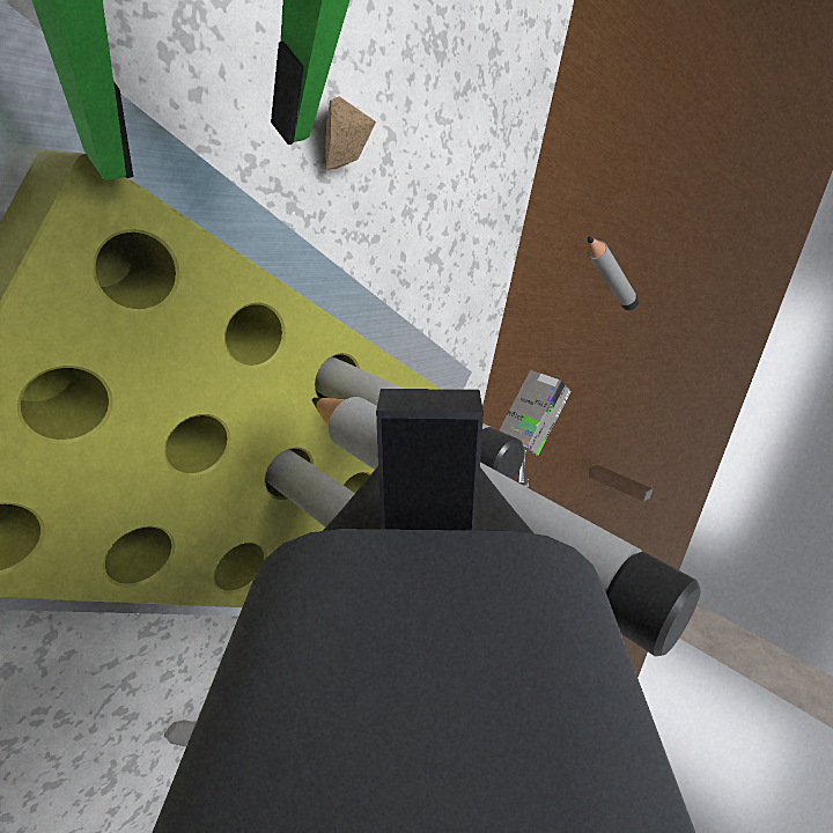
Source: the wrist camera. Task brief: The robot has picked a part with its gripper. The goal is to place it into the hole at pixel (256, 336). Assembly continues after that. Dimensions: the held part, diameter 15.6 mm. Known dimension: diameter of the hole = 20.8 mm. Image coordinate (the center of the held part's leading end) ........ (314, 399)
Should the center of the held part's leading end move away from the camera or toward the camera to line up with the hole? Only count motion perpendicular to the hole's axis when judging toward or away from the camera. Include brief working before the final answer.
Leading end at (314, 399), hole at (256, 336)
Gap along the axis ≈ 28.4 mm
Pushed straight in, it lands at (266, 374)
Its miss has a component of 26.8 px away from the camera
Scale that way ≈ 2.56 px/mm
Offset = 26.8 / 2.56 = 10.5 mm
=> Toward

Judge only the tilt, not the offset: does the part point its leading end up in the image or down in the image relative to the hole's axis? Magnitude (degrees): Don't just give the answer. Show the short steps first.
Leading end at (314, 399)
50 mm back along its center line: (421, 464)
If it were straight, that would be at (425, 460)
The difference has a component of 5.4 px down in the image
At about 3.86 px/mm, that's 5.4 / 3.86 = 1.4 mm
Its back end leans asin(1.4 / 50) = 2° that way, so its leading end points up in the image
=> 2° up

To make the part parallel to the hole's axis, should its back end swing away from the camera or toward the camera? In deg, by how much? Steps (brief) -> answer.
Leading end at (314, 399)
50 mm back along its center line: (421, 464)
If it were straight, that would be at (425, 460)
The difference has a component of 2.5 px toward the camera
At about 2.3 px/mm, that's 2.5 / 2.3 = 1.1 mm
Its back end leans asin(1.1 / 50) = 1° that way, so its leading end points away from the camera
=> 1° away

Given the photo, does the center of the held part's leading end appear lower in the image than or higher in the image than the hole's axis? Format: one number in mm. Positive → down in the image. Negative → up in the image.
9.9

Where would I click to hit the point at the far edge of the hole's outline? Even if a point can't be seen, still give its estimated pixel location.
(279, 348)

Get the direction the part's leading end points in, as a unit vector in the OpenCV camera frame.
[-0.68, -0.36, 0.63]

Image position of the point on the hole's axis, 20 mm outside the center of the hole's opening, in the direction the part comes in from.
(289, 351)
